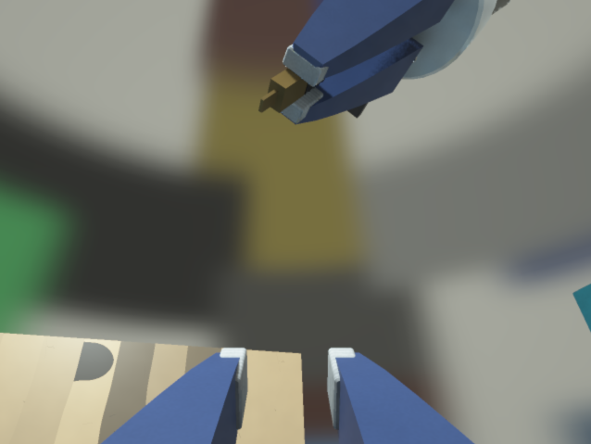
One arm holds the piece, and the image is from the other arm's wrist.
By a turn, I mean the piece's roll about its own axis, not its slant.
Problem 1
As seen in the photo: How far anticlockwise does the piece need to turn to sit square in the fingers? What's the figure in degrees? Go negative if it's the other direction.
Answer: -6
